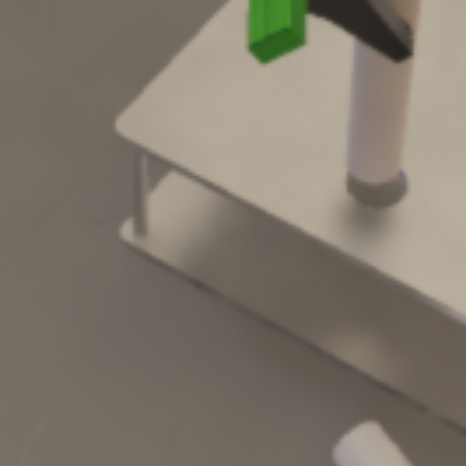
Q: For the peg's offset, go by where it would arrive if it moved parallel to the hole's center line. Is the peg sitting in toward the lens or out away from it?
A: in
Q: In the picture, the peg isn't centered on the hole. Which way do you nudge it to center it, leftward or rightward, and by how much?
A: Rightward, 1.7 mm
